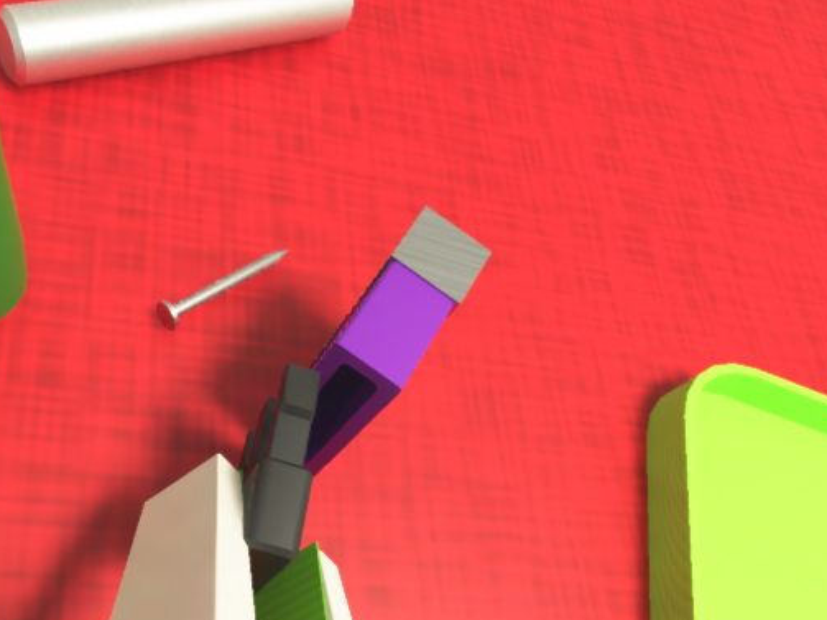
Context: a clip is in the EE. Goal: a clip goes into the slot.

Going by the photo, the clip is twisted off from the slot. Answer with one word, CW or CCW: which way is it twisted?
CCW

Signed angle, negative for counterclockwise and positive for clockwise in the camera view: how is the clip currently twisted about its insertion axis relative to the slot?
-3°

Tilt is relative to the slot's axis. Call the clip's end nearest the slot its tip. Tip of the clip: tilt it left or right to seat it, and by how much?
Right by 20°

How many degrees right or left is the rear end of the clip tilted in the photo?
20° right.

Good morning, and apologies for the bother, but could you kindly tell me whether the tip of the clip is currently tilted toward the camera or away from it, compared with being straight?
Toward

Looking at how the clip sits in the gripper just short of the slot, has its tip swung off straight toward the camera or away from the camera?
Its tip has swung 2° toward the camera.

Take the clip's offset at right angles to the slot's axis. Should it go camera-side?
No.

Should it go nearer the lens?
No

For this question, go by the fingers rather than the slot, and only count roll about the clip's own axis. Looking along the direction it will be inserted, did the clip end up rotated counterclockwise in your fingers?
Yes

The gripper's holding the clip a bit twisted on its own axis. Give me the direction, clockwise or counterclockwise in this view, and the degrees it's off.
Counterclockwise, 32°

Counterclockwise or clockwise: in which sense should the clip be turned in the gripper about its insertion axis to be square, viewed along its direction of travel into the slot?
Clockwise

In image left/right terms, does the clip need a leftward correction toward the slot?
No

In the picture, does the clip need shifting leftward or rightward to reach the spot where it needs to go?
It needs shifting rightward.

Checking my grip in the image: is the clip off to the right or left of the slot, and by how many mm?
Left, 7.9 mm
